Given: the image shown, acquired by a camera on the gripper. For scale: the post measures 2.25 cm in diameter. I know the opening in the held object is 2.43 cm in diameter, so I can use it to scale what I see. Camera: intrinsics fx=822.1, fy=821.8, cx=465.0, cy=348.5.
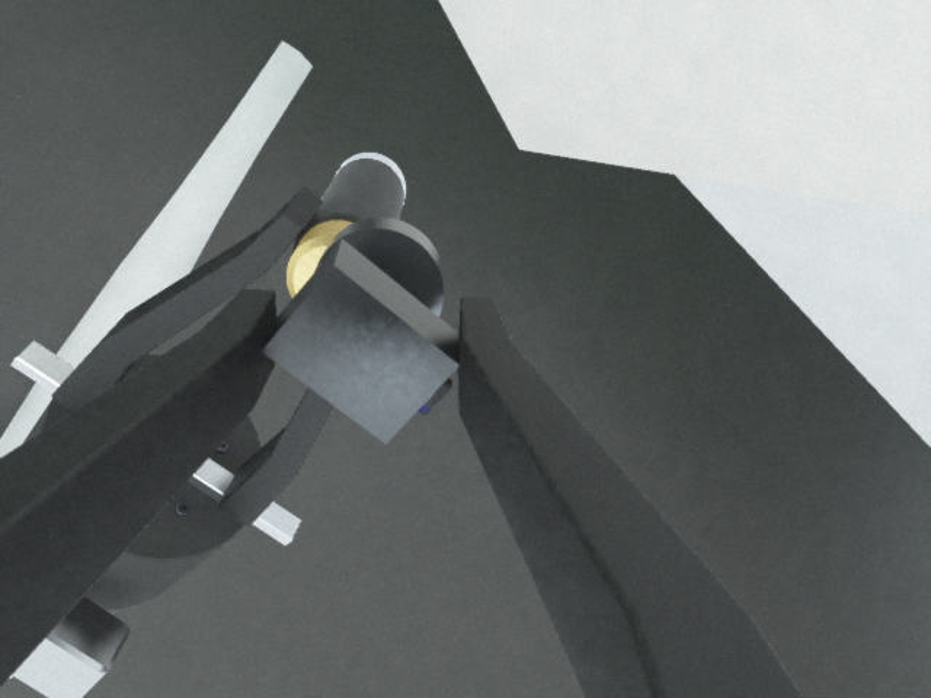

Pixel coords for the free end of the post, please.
(331, 282)
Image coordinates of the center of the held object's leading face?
(381, 278)
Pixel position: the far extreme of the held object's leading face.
(363, 333)
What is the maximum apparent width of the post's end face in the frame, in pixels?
78 px
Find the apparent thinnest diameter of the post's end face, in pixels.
71 px
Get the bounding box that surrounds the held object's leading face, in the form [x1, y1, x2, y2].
[319, 217, 443, 336]
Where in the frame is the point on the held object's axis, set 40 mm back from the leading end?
(366, 338)
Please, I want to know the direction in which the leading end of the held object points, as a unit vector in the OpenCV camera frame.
[-0.02, -0.35, 0.93]
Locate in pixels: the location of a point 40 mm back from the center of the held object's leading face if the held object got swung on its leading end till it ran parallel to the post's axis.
(365, 346)
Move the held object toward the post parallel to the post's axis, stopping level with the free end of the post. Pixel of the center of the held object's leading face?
(384, 265)
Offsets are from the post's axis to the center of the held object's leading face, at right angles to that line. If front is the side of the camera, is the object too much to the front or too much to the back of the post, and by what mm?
Too much to the front, 8.5 mm.
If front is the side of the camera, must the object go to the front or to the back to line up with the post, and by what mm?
To the back, 8.5 mm.
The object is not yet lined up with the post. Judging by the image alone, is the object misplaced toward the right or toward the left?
Toward the right
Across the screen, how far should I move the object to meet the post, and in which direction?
10.8 mm to the left
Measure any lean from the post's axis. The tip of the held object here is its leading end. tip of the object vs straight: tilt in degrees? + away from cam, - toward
+2°
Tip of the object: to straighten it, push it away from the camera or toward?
Toward
